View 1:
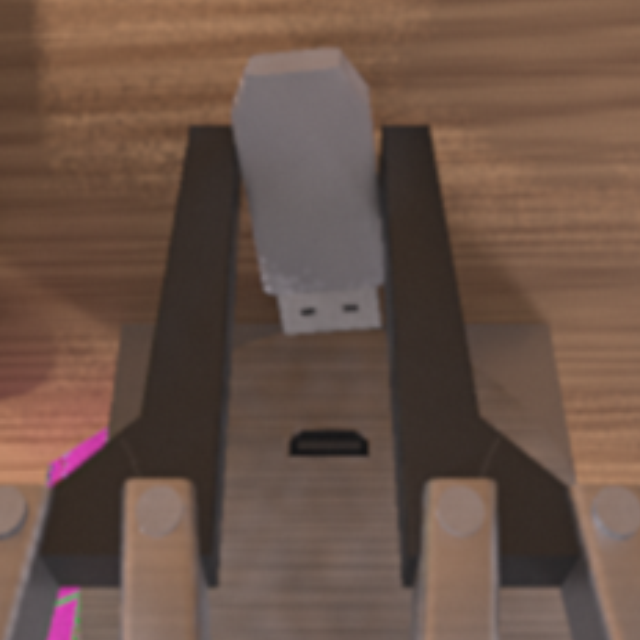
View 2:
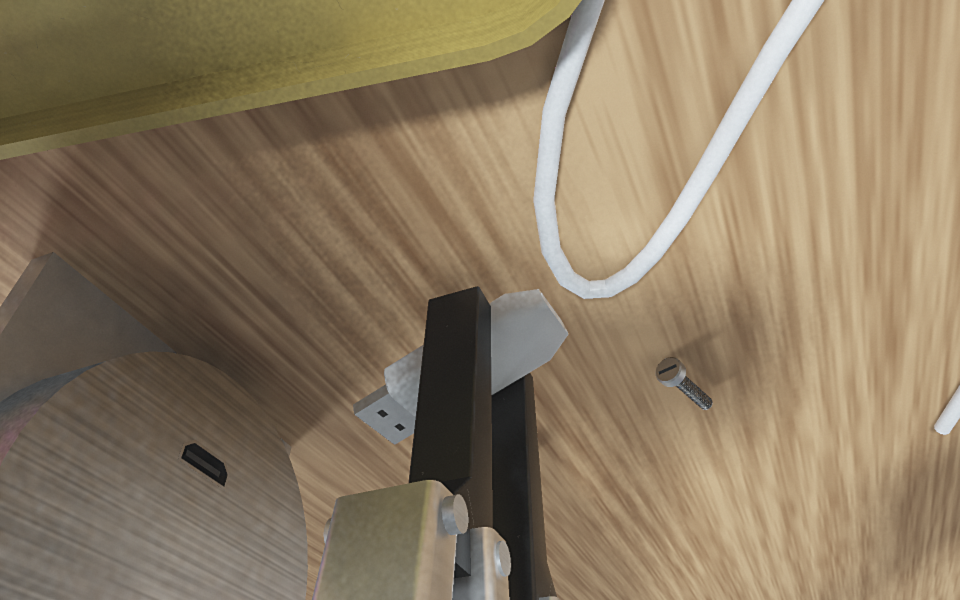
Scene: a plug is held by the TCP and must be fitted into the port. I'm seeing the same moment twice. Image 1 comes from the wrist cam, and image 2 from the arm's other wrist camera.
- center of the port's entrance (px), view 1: [328, 443]
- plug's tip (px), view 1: [332, 320]
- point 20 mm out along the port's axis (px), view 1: [330, 393]
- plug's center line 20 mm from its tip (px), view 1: [316, 214]
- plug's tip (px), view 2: [373, 422]
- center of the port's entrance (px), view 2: [206, 463]
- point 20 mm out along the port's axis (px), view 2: [280, 446]
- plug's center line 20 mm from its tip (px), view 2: [452, 373]
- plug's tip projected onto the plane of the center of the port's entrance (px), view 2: [207, 459]
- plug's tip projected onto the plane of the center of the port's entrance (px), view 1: [328, 439]
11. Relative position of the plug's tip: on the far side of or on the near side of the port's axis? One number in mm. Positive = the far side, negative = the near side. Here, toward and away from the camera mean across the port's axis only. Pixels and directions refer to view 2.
0.5
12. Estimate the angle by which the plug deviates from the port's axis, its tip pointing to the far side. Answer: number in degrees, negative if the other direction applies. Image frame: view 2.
-4
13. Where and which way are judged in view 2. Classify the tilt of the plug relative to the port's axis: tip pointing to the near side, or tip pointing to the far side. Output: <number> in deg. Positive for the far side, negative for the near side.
-4
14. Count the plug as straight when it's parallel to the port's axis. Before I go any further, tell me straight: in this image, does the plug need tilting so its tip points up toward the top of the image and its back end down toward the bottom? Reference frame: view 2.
Yes
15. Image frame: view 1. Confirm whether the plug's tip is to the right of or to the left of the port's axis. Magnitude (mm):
0.0 mm
